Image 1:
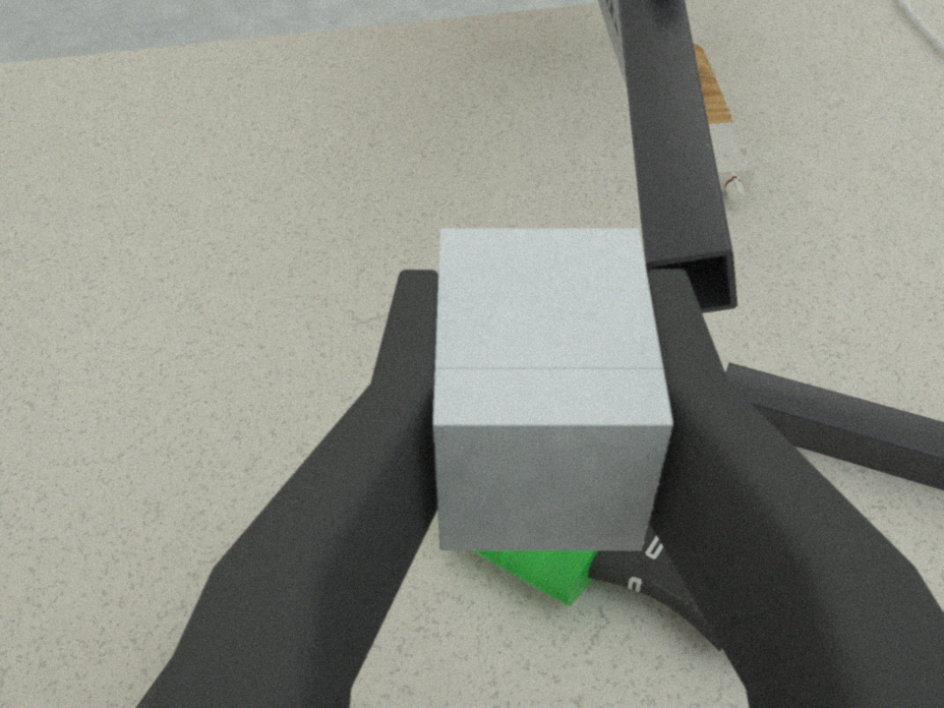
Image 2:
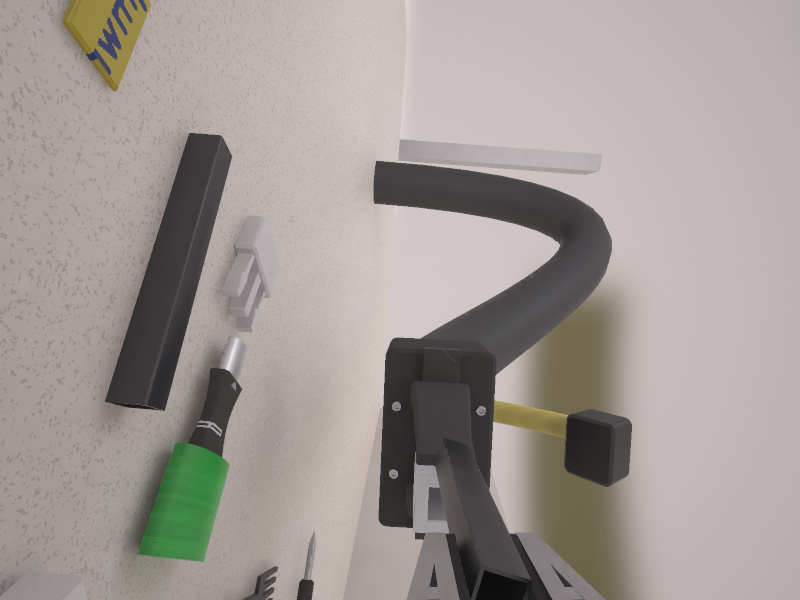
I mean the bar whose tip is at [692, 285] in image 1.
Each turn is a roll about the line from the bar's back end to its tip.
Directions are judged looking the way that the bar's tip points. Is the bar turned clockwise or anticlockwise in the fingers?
clockwise
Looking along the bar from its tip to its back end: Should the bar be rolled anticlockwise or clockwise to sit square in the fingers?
clockwise
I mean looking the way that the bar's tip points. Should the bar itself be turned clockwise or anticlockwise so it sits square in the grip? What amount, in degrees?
17 deg anticlockwise
